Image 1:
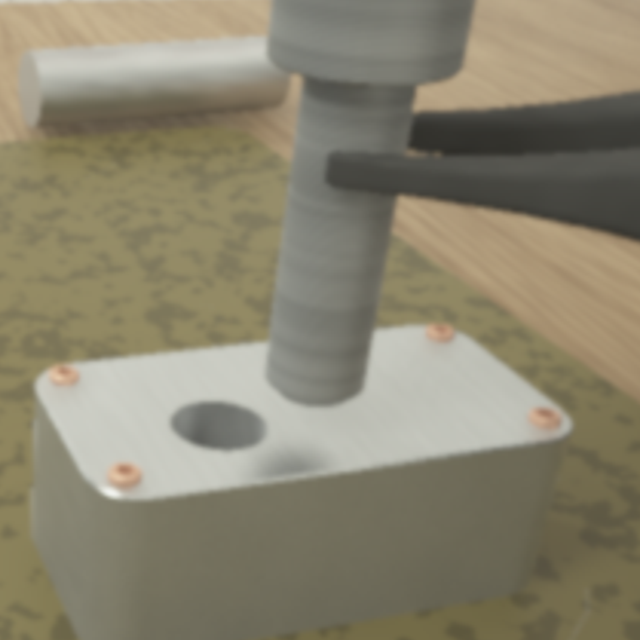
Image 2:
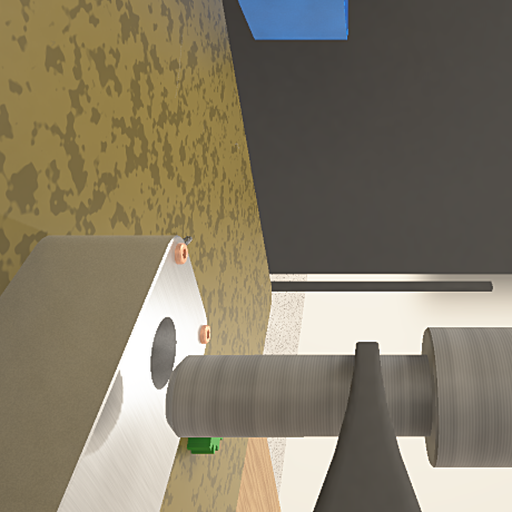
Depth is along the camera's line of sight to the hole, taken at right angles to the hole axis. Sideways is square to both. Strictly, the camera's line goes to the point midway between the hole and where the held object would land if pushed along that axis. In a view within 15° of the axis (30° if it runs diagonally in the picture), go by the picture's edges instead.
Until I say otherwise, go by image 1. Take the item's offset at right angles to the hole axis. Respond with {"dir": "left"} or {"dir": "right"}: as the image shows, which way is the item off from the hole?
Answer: {"dir": "right"}
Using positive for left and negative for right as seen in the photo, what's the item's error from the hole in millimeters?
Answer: -14 mm
